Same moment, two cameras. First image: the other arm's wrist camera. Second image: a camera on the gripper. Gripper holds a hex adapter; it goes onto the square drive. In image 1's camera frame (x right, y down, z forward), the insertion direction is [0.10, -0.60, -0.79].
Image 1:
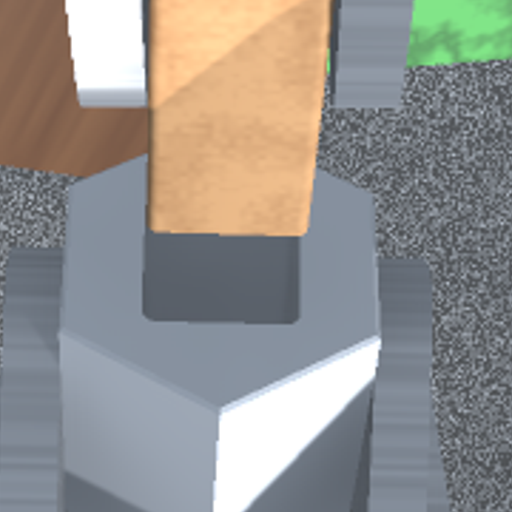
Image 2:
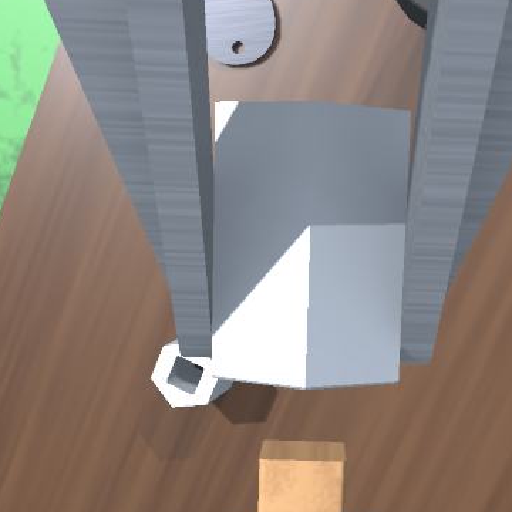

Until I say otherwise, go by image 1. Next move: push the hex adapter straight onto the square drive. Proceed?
Yes. It's lined up and straight, so push it straight on.
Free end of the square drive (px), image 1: (227, 170)
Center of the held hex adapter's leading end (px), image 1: (222, 258)
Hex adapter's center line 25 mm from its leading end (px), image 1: (208, 459)
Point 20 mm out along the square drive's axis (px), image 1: (215, 354)
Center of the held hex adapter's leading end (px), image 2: (305, 372)
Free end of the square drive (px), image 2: (303, 450)
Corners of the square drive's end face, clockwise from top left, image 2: (263, 440), (343, 442), (346, 461), (259, 459)
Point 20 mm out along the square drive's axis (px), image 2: (308, 273)
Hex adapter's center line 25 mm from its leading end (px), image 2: (312, 143)
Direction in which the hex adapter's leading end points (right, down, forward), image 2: [-0.04, 0.98, 0.17]
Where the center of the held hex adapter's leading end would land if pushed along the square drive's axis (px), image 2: (303, 450)
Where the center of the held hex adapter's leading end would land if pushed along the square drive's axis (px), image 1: (227, 170)
